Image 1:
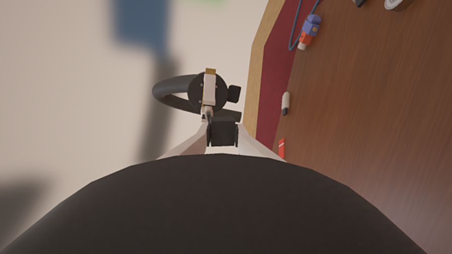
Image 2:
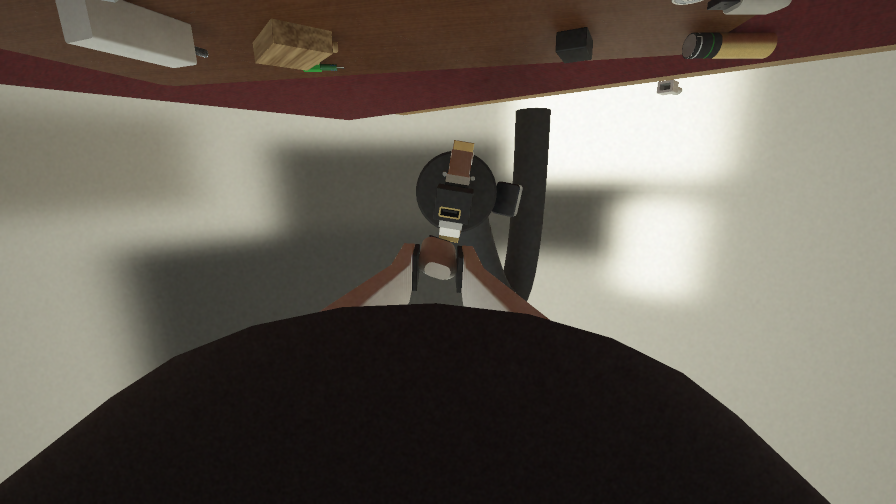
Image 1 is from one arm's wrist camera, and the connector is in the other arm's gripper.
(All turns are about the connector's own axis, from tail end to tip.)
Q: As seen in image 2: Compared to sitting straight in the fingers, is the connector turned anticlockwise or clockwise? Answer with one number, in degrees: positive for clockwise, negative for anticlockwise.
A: 16
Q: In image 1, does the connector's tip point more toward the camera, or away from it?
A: Toward
